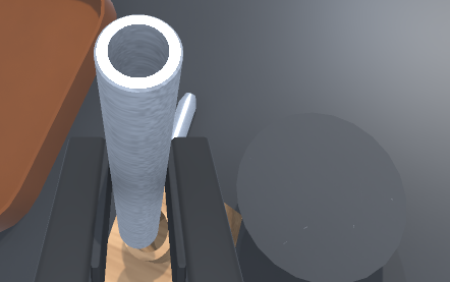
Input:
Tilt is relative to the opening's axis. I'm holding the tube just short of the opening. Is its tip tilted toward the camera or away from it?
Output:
Away from the camera.
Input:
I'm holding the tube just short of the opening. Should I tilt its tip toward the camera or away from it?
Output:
Toward the camera.
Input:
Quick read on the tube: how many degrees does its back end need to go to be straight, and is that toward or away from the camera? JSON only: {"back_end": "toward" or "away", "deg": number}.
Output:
{"back_end": "away", "deg": 20}
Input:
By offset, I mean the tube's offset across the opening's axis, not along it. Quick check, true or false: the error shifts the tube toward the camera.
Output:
True
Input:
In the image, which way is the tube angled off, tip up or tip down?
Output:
Tip down
